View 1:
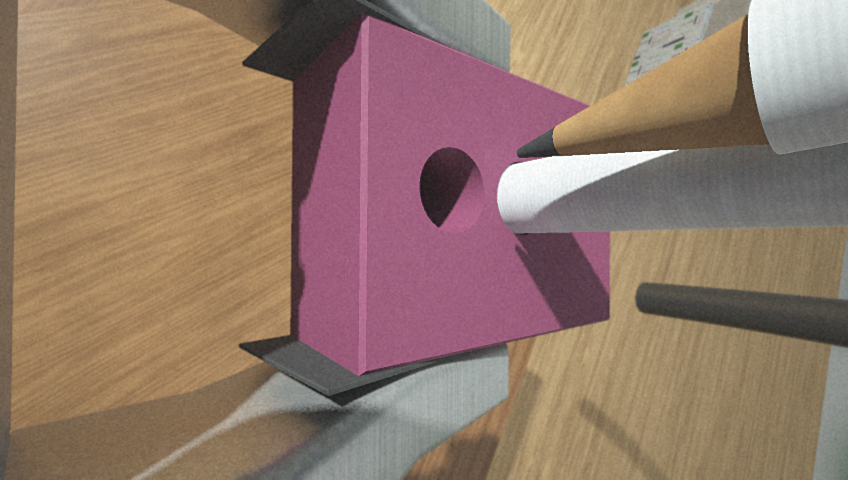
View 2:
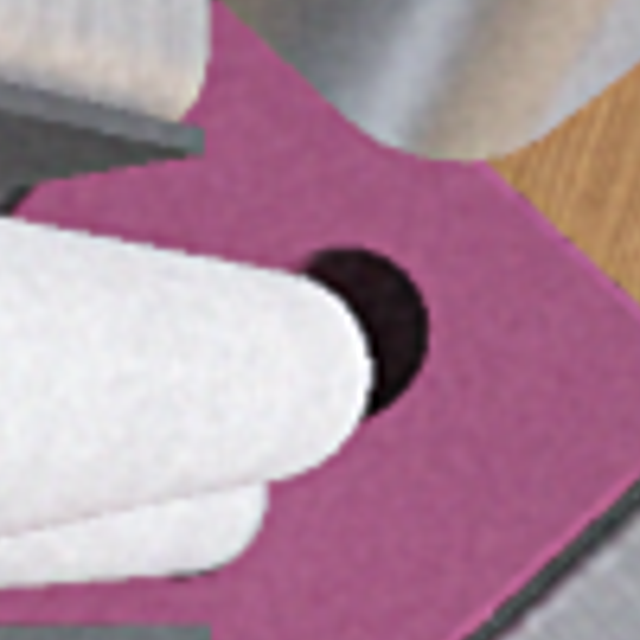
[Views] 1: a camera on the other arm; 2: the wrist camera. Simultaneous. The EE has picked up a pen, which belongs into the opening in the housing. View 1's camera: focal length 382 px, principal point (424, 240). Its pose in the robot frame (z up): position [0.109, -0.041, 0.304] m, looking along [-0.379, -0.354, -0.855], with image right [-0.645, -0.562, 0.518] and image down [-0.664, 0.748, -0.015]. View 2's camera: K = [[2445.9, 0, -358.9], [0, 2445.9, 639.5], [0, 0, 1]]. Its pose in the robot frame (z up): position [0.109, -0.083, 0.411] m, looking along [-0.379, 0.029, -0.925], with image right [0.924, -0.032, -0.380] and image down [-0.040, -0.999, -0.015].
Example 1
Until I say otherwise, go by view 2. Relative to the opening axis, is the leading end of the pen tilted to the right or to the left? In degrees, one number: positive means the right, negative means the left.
-2
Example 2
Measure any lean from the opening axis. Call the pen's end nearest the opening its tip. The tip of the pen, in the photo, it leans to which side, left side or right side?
left
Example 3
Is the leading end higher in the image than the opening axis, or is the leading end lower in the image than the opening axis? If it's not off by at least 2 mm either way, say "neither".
Lower
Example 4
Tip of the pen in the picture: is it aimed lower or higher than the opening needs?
higher
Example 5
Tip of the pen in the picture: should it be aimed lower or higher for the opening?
lower
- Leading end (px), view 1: (519, 153)
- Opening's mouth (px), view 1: (454, 190)
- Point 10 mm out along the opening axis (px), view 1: (521, 179)
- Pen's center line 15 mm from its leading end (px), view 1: (691, 101)
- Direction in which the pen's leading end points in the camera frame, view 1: [-0.61, 0.07, 0.79]
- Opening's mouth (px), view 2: (337, 335)
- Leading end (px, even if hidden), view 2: (329, 375)
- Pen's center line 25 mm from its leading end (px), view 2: (235, 376)
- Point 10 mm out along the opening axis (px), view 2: (300, 322)
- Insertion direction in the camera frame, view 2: [0.45, -0.04, 0.89]
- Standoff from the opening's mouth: 8.9 mm
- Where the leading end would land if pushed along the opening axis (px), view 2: (360, 384)
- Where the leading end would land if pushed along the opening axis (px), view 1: (460, 167)
